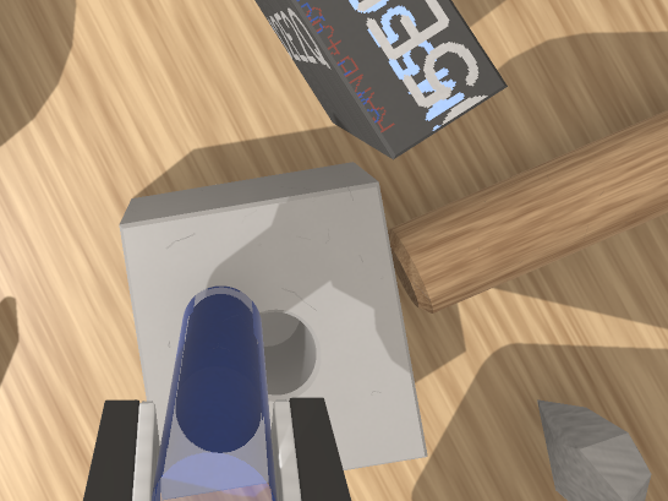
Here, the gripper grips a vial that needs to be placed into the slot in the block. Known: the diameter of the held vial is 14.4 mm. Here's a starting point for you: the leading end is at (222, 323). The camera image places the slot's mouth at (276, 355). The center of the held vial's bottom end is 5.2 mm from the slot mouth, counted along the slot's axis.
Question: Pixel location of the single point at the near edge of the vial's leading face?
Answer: (216, 287)
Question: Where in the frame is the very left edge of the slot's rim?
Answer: (236, 361)
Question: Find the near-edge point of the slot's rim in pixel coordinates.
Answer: (269, 314)
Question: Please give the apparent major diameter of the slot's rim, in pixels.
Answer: 84 px
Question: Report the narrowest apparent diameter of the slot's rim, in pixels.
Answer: 81 px
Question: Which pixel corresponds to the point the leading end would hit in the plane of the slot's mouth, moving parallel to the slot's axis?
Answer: (221, 310)
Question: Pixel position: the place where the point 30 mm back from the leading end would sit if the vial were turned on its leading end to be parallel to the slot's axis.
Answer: (228, 425)
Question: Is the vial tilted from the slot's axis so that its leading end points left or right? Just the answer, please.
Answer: Right
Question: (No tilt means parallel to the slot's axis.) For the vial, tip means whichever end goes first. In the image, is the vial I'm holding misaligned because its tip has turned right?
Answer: Yes
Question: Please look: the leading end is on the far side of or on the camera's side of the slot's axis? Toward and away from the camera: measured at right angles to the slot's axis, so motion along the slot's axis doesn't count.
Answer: Camera's side
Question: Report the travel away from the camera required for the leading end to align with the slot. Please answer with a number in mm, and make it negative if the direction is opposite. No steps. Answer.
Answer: 10
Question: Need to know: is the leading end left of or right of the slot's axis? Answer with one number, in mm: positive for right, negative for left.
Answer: -9
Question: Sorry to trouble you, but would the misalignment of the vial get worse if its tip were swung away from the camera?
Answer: No
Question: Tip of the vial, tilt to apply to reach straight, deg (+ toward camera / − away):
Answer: -2°
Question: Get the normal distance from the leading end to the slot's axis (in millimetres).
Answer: 13 mm
